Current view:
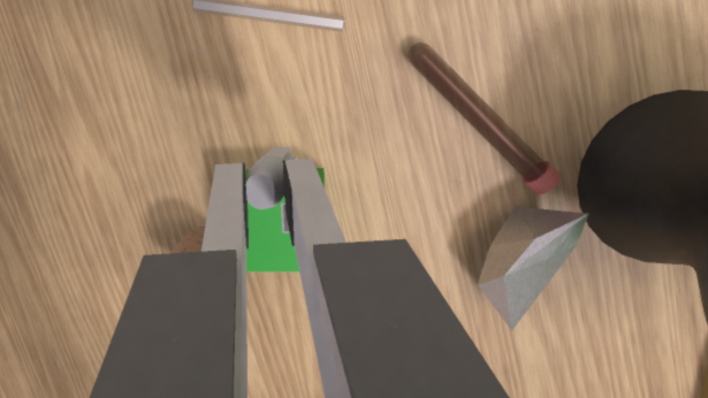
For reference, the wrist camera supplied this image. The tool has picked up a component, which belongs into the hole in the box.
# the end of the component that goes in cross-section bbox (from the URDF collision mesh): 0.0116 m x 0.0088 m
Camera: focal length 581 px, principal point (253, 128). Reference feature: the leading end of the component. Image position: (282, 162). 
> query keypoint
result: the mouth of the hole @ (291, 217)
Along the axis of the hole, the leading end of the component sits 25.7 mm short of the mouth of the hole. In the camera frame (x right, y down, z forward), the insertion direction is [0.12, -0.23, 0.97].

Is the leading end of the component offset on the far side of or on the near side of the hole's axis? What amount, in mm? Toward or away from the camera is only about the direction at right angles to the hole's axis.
30.8 mm to the near side
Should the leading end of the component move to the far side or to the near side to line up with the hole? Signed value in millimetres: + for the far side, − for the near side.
+30.8
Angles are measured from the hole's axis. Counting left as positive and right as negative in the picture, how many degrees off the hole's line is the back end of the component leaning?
8.3°
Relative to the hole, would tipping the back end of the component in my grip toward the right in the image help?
Yes
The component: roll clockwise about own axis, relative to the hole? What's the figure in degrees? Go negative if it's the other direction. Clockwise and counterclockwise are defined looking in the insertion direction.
+0.2
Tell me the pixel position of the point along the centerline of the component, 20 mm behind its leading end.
(269, 179)
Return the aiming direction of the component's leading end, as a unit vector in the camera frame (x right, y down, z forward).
[0.26, -0.23, 0.94]
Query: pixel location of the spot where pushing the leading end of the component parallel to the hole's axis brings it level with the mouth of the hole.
(287, 144)
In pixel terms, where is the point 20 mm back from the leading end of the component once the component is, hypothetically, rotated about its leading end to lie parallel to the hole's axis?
(278, 180)
